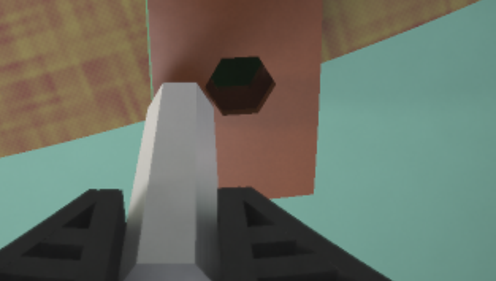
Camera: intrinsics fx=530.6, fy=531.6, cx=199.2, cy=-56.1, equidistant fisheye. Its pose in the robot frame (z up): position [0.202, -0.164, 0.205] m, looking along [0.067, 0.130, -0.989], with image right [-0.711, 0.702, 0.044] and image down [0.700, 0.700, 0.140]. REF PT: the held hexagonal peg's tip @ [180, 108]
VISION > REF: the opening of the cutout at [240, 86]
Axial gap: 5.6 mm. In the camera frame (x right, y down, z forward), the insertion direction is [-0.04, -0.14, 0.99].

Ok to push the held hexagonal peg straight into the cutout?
No. Tilt the held hexagonal peg's tail end 3° right, pivoting on its leading end. Move the held hexagonal peg 14.1 mm right. Then guide it straight in.
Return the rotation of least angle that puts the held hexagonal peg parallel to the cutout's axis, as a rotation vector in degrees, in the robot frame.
[-1, -3, 0]
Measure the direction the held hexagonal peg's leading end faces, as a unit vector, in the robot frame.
[-0.05, 0.01, -1.00]
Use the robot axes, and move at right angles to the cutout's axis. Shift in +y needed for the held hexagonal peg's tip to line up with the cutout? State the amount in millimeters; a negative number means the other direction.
7.9
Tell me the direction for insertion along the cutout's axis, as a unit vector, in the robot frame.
[0.00, 0.00, -1.00]
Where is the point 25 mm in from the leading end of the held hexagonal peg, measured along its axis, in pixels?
[176, 170]
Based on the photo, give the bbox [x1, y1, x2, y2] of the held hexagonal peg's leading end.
[149, 82, 211, 132]
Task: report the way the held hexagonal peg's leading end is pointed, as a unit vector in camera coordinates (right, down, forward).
[0.00, -0.17, 0.99]
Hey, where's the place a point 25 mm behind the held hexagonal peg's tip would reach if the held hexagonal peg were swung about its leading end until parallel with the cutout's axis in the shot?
[182, 167]
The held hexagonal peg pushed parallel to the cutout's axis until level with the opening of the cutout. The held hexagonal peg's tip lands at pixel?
[180, 97]
